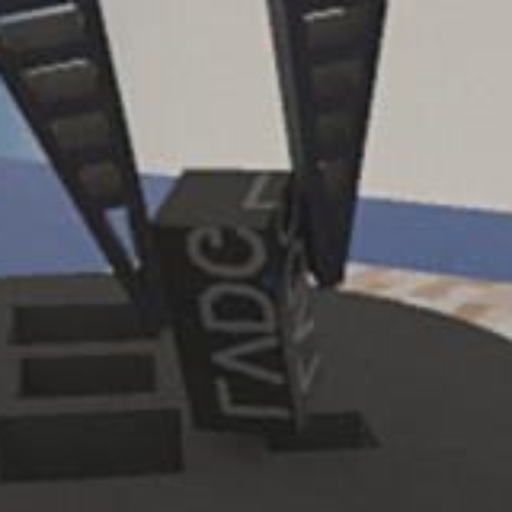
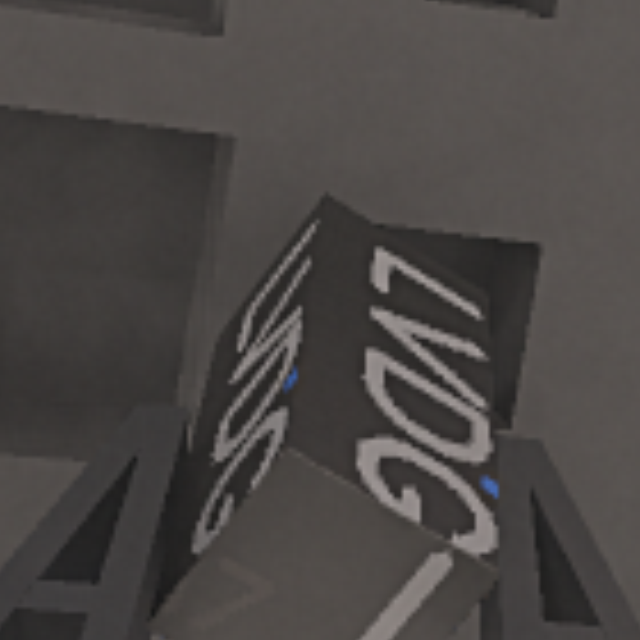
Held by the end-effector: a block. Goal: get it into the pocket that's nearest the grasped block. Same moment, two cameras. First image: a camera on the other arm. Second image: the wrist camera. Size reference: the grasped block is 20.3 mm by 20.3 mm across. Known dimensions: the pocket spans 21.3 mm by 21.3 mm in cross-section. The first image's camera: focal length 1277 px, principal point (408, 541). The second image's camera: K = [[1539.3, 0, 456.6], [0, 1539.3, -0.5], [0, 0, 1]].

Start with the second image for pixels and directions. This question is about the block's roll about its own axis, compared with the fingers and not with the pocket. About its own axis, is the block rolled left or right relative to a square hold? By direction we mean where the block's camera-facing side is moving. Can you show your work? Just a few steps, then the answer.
Across its tip, its midline runs from (270, 265) to (431, 362)
Square in the fingers, that would run from (255, 305) to (448, 323)
So it's rolled about 29° right
So: Right

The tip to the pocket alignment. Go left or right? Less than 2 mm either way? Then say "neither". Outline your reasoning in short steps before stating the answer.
Tip at (352, 314), pocket at (435, 327)
Gap along the axis ≈ 6.0 mm
Pushed straight in, it lands at (343, 299)
Its miss has a component of 92.3 px left
Scale that way ≈ 9.0 px/mm
Offset = 92.3 / 9.0 = 10.3 mm
So: Right

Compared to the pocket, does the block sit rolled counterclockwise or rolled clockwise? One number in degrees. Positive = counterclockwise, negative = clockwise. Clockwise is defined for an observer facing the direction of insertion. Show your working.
Across its tip, its midline runs from (270, 265) to (431, 362)
Matched to the pocket, that would run from (256, 297) to (447, 331)
So it's rolled about 24° clockwise
So: -24

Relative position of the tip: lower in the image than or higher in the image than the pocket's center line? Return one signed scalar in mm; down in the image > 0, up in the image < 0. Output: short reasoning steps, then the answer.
Tip at (352, 314), pocket at (435, 327)
Gap along the axis ≈ 6.0 mm
Pushed straight in, it lands at (343, 299)
Its miss has a component of 34.5 px up in the image
Scale that way ≈ 8.96 px/mm
Offset = 34.5 / 8.96 = 3.9 mm
So: -3.9

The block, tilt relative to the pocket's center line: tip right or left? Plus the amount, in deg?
Right, 12°

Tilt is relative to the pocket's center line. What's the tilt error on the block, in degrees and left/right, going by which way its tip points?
12° right

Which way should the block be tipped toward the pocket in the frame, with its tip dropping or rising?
dropping

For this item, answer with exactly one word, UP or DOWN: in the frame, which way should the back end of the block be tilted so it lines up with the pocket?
UP
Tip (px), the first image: (260, 401)
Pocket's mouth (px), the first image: (316, 431)
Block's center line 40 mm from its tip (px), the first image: (225, 214)
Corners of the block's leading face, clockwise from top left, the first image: (224, 368), (322, 372), (298, 436), (194, 431)
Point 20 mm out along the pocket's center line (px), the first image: (316, 331)
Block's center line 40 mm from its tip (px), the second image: (326, 572)
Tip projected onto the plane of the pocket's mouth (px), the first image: (260, 430)
